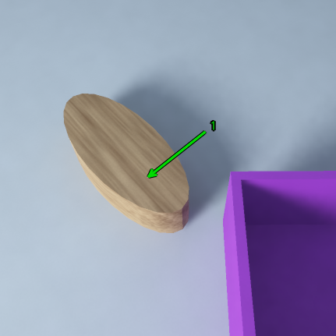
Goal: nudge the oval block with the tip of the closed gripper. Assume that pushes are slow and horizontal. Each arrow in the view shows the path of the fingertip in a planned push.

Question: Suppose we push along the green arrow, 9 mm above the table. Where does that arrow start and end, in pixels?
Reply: From (204, 132) to (149, 176)

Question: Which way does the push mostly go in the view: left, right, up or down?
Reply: left

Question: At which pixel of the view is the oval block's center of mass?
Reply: (125, 159)

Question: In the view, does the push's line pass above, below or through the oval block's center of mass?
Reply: Below it

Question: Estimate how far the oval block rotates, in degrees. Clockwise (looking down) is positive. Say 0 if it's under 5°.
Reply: 29
